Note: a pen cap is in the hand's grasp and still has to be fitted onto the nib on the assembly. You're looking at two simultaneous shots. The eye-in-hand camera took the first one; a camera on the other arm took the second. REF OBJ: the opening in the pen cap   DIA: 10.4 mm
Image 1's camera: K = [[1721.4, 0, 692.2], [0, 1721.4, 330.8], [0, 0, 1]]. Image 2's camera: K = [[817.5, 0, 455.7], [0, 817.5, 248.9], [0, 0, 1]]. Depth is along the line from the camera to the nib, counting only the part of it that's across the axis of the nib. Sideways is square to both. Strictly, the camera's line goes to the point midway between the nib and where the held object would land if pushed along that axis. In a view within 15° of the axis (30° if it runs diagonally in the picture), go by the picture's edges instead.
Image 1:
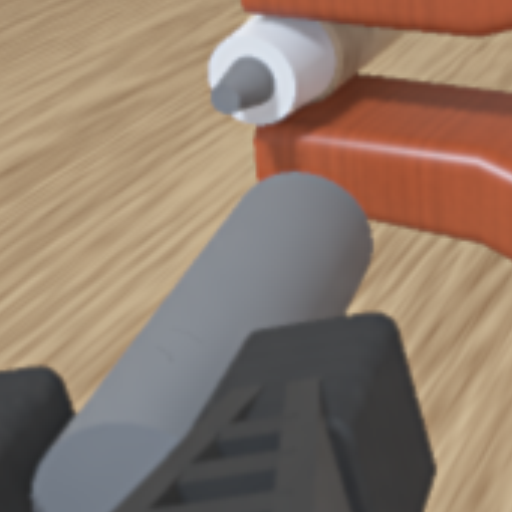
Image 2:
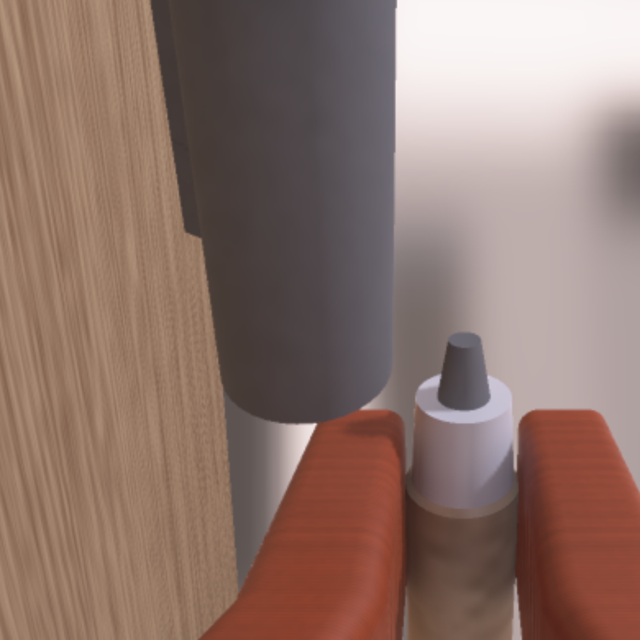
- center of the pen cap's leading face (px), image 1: (302, 238)
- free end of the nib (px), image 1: (224, 99)
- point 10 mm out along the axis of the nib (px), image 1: (172, 136)
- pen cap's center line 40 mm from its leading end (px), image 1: (175, 443)
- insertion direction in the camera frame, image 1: [0.21, -0.43, 0.88]
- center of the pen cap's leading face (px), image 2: (308, 366)
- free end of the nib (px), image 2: (464, 339)
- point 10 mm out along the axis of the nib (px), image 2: (466, 230)
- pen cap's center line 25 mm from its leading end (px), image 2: (288, 50)
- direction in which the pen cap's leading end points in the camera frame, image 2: [-0.05, 0.84, 0.54]
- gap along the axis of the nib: 1.3 mm
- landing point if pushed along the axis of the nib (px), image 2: (308, 381)
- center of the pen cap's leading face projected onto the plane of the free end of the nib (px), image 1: (308, 233)
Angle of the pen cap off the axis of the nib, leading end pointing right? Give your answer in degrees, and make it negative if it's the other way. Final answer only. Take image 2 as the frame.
-1.4
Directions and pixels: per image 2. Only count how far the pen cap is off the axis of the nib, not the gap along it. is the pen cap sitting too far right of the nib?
no
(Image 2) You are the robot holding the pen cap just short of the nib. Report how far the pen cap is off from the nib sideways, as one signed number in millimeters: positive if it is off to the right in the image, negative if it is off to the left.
-12.7 mm
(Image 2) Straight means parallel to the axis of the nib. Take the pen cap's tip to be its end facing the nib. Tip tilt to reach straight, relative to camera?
11.0° toward the camera.
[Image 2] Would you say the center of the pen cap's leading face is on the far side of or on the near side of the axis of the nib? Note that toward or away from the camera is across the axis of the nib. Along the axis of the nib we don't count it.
near side
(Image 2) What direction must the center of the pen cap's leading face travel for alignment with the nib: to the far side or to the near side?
far side
